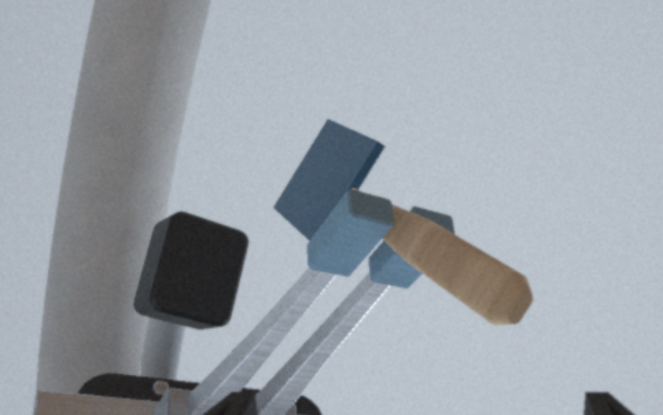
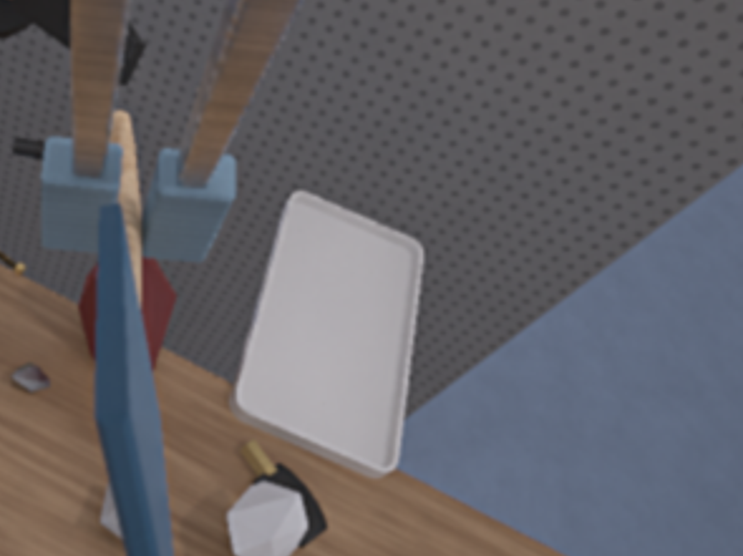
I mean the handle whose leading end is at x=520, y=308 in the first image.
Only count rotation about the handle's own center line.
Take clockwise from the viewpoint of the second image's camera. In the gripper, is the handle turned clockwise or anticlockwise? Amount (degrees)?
anticlockwise, 16.2°
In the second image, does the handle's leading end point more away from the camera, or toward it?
away
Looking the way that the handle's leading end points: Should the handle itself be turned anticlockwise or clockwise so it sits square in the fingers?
clockwise
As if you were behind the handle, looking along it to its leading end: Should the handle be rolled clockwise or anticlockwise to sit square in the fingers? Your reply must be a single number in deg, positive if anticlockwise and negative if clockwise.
-16.2
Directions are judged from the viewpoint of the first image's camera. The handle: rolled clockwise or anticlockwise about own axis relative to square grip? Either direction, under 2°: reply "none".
clockwise
